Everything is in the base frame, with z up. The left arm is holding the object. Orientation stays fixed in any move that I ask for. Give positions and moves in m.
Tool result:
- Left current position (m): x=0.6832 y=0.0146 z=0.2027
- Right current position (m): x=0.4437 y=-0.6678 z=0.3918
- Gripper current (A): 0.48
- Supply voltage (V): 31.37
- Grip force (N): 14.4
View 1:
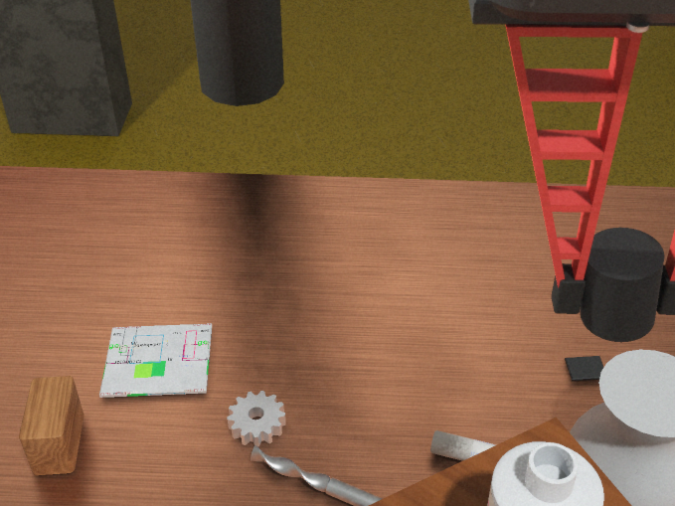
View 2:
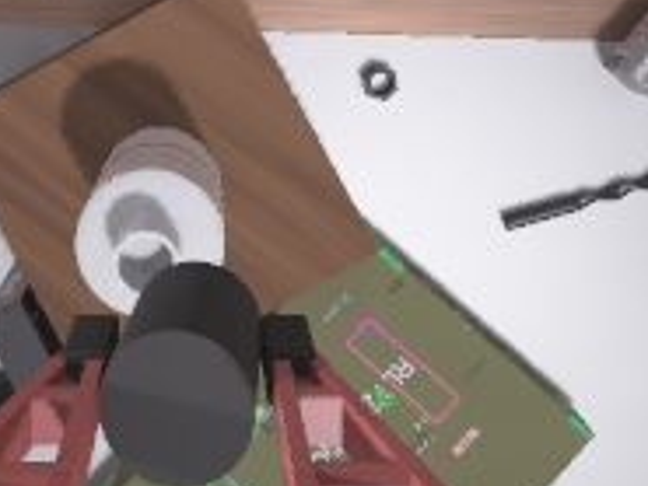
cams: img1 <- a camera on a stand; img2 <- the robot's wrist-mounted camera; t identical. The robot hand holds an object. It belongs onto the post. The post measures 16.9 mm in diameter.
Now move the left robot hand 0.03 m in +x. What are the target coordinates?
x=0.7132 y=0.0146 z=0.2027
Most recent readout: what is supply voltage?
31.37 V
